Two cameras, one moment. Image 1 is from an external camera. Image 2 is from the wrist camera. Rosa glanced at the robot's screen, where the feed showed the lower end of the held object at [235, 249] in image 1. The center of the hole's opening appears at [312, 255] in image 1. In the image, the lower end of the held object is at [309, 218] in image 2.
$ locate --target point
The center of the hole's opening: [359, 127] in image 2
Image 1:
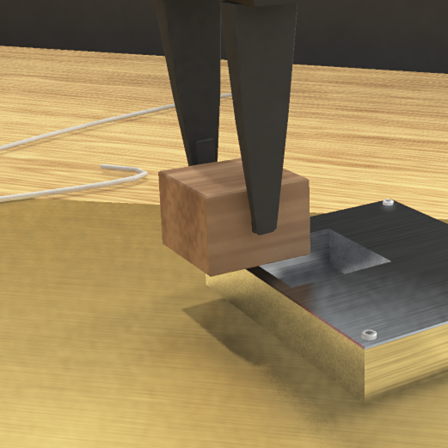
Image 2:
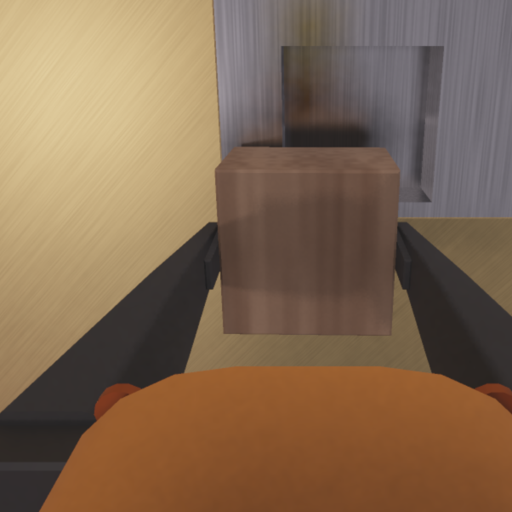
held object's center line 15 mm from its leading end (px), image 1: [233, 211]
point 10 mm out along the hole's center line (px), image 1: [311, 231]
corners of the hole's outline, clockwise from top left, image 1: [235, 250], [329, 228], [391, 261], [292, 287]
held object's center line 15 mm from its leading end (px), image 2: [308, 236]
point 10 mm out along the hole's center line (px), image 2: [363, 133]
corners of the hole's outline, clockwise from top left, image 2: [280, 45], [444, 45], [431, 202], [283, 202]
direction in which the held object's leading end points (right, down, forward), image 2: [0.02, -0.30, 0.95]
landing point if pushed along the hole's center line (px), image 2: [309, 214]
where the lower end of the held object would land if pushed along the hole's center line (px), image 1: [235, 258]
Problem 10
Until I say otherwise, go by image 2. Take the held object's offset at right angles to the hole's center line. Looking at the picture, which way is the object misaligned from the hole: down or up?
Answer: Down
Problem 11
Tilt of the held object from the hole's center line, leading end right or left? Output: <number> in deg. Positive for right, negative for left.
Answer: +1.2
